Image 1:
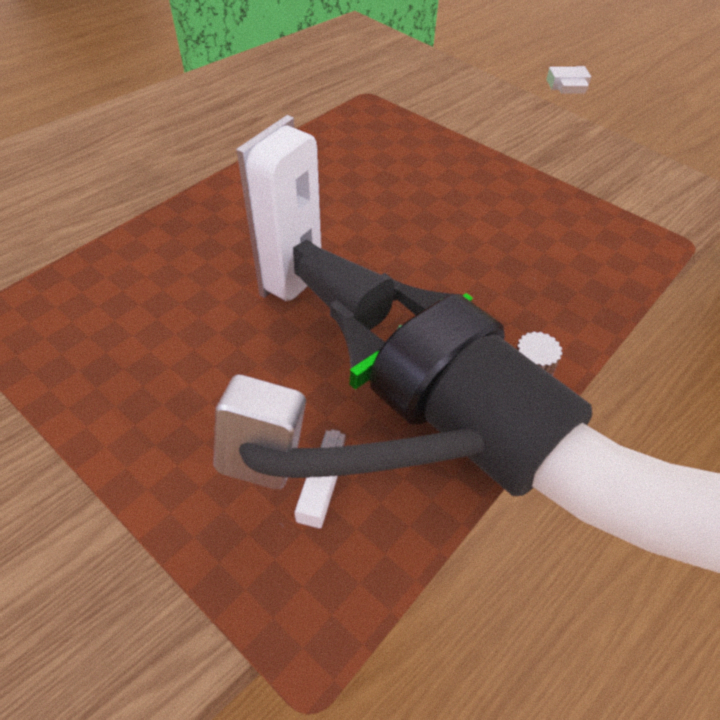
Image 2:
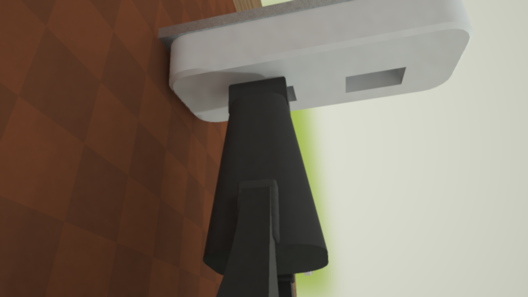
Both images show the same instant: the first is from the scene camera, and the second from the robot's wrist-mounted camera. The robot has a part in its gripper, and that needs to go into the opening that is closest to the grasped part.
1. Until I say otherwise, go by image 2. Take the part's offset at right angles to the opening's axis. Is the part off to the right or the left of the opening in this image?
The left

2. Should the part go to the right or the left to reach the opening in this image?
The right

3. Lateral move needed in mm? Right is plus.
3.7 mm

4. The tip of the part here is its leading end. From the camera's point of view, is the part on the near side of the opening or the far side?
The near side.

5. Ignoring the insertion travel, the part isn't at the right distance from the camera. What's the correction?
Move it farther from the camera.

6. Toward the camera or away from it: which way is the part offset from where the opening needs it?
Toward

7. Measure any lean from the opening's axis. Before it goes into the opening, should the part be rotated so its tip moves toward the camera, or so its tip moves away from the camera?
It should be rotated so its tip moves toward the camera.

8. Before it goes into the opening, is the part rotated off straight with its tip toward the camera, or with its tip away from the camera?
It's rotated with its tip away from the camera.
